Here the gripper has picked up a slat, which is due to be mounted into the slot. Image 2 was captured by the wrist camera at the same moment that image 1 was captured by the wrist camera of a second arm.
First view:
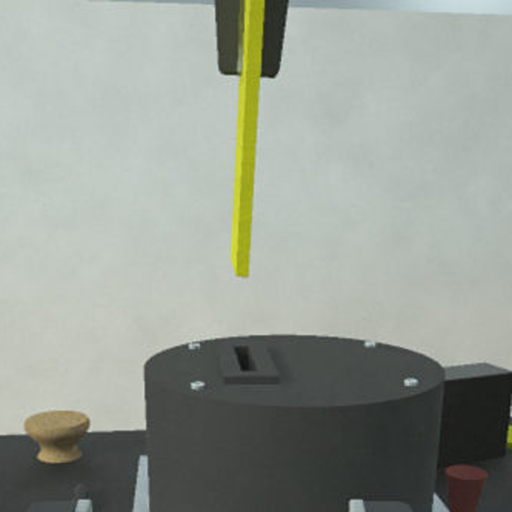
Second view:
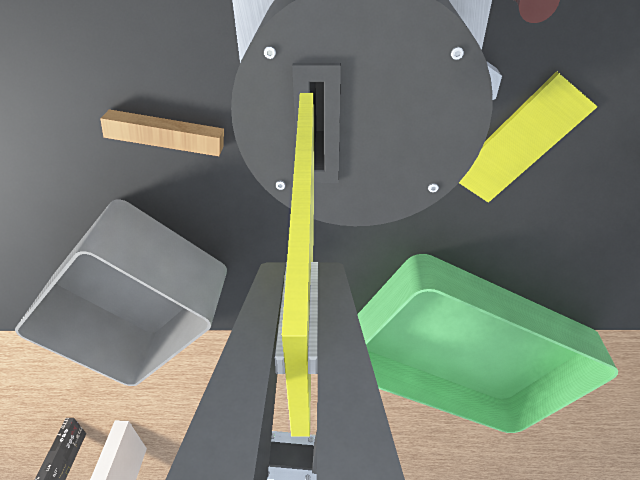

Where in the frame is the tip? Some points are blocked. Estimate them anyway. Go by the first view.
(238, 267)
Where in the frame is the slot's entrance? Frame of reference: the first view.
(245, 357)
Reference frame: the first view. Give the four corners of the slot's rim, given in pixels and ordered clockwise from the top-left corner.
(233, 345), (248, 345), (258, 371), (241, 371)
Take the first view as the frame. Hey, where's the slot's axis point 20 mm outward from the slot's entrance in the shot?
(245, 302)
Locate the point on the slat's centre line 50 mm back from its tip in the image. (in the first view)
(246, 117)
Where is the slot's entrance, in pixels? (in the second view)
(317, 129)
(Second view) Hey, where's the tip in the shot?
(307, 144)
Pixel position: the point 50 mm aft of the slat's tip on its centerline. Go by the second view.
(303, 238)
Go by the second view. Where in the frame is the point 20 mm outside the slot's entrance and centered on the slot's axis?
(314, 152)
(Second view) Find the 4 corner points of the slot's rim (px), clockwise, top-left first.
(309, 82), (323, 82), (324, 170), (311, 170)
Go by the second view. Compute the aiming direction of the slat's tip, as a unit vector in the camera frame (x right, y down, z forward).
[0.00, -0.67, 0.74]
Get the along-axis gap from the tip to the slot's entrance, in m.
0.0309 m
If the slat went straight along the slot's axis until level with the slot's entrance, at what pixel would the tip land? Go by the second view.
(312, 108)
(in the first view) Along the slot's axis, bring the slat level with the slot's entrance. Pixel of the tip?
(238, 352)
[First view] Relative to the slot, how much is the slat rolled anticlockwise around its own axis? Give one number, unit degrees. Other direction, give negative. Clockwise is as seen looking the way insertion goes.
-1
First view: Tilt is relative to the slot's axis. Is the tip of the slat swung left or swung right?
It's swung left.
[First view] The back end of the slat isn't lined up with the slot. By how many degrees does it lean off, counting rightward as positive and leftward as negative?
+3°
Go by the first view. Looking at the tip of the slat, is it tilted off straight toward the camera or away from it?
Away
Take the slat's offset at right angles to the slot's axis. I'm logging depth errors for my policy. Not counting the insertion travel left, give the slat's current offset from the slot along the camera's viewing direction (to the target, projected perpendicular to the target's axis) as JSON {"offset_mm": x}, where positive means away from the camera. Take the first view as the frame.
{"offset_mm": 9.2}
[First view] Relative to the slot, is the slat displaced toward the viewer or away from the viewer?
Away from the viewer
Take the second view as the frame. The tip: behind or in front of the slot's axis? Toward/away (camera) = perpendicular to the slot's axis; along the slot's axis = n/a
in front
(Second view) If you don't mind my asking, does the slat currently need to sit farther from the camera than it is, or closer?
farther
